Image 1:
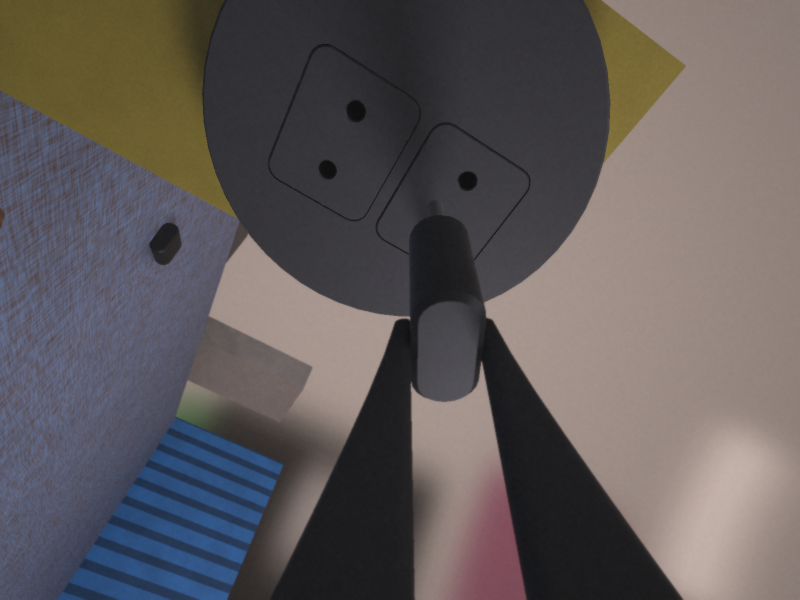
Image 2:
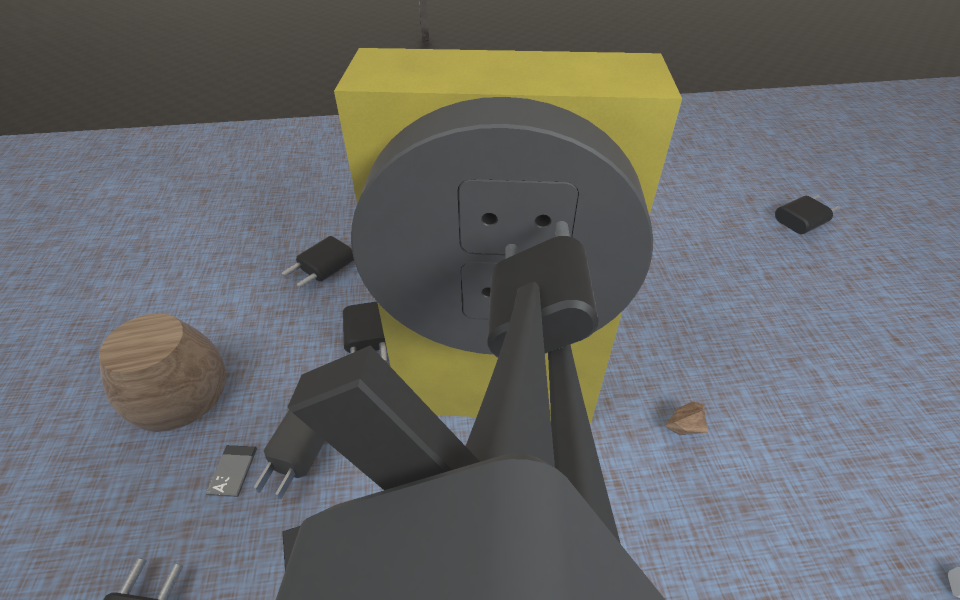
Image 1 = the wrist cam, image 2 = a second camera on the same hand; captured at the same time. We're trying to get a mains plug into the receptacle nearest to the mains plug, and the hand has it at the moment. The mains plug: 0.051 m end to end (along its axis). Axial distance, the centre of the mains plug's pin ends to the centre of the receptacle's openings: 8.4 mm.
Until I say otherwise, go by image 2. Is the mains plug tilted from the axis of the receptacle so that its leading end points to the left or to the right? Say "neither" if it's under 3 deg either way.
neither

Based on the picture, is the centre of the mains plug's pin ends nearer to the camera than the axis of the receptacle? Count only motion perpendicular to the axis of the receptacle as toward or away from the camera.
No

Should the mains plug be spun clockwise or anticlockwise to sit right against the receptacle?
clockwise

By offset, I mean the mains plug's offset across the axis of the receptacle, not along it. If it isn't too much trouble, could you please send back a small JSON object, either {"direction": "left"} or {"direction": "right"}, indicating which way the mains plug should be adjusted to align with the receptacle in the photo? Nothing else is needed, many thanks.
{"direction": "left"}

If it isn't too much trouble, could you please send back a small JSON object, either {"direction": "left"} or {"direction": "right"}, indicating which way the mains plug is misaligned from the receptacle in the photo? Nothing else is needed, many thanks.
{"direction": "right"}

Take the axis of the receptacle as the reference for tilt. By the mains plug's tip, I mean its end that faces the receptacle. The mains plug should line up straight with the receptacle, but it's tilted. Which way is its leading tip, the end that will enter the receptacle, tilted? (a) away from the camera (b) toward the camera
a
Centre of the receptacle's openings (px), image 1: (449, 207)
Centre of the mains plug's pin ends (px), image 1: (434, 236)
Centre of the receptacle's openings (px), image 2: (516, 220)
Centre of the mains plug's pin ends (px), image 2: (536, 237)
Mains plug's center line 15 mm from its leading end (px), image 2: (537, 261)
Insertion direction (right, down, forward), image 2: [0.06, -0.71, 0.70]
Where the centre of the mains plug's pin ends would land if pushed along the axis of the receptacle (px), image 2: (535, 222)
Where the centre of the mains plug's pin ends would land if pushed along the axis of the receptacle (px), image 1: (435, 224)
